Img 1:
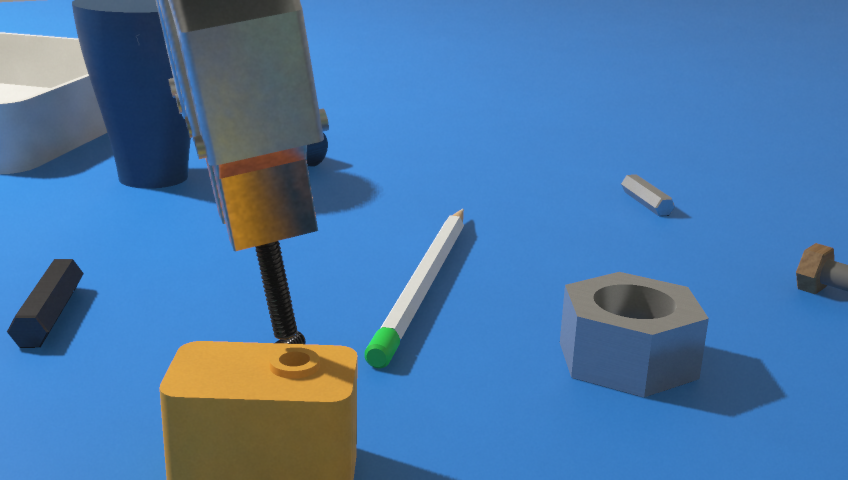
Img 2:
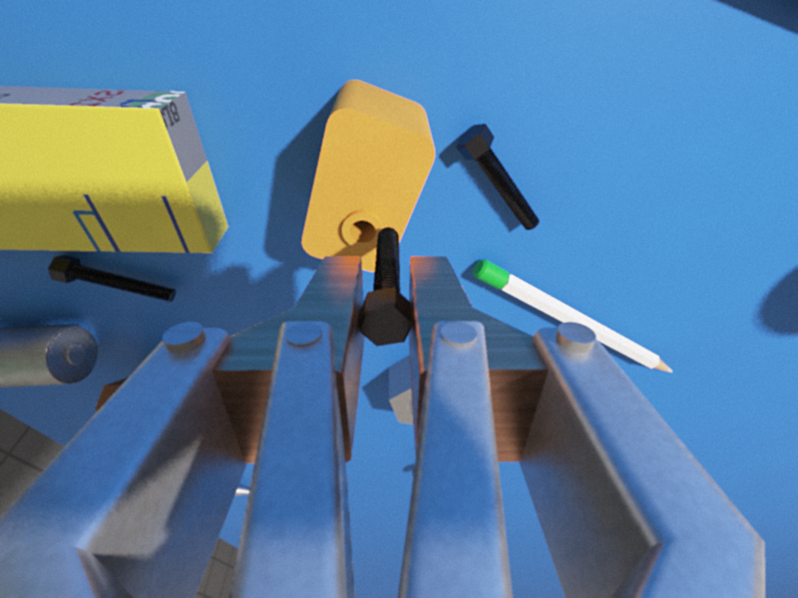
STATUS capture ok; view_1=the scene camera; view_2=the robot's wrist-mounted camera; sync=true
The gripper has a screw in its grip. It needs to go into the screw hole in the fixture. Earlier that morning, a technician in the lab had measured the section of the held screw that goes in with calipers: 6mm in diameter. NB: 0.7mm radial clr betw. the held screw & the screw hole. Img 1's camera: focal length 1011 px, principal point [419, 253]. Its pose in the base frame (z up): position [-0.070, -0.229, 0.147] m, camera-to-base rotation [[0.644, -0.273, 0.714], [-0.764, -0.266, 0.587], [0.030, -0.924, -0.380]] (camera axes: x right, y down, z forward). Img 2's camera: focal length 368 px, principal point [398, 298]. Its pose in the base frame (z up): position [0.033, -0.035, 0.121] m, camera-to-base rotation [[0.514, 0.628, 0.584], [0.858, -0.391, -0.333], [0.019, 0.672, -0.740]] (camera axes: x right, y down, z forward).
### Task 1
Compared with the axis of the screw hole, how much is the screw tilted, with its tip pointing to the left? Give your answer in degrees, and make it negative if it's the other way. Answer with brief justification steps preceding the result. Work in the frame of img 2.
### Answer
Tip at [388, 236]
30 mm back along its center line: [386, 293]
If it were straight, that would be at [387, 311]
The difference has a component of 2.9 px to the left
At about 4.69 px/mm, that's 2.9 / 4.69 = 0.6 mm
Its rear end leans asin(0.6 / 30) = 1° that way, so its tip points to the right
=> -1

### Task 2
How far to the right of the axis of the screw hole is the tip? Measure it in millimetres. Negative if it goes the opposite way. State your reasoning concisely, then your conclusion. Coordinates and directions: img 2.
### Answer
Tip at [388, 236], screw hole at [362, 231]
Gap along the axis ≈ 3.2 mm
Pushed straight in, it lands at [388, 230]
Its miss has a component of 25.2 px to the right
Scale that way ≈ 3.53 px/mm
Offset = 25.2 / 3.53 = 7.1 mm
=> 7.1

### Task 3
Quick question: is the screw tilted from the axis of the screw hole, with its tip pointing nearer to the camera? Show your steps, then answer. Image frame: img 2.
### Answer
If it were straight, the screw would be seen about 33° from end-on
It's seen about 23° from end-on
Its rear end leans 33 - 23 = 10° nearer to the camera, so its tip points further from the camera
=> no

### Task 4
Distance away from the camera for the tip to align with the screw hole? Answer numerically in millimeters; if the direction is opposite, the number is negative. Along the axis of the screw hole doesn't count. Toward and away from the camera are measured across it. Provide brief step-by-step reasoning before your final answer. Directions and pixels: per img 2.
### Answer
Img 2: tip at [388, 236], screw hole at [362, 231]
Img 1: tip at [286, 333], screw hole at [294, 358]
Let g be the gap along the axis, d the offset away from img 2's camera, and s the offset to the right in img 2
s ≈ 7.1 mm
In img 2 it looks 0.4 mm out along the axis: 0.53 g + 0.84 d - 0.05 s = 0.4
In img 1 it looks 6.1 mm out along the axis: 0.88 g + 0.06 d + 0.47 s = 6.1
Solving: g = 3.2 mm, d = -1.1 mm
=> 1.1
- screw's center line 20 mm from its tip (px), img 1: [270, 260]
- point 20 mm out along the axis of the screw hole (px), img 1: [293, 282]
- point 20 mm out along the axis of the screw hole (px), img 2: [358, 275]
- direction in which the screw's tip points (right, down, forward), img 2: [-0.01, -0.54, 0.84]
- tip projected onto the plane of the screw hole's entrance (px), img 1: [286, 345]

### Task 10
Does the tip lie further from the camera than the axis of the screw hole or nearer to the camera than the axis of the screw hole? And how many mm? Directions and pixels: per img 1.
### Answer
further, 7.0 mm

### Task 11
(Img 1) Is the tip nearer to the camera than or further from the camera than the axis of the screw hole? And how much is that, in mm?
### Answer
further, 7.0 mm
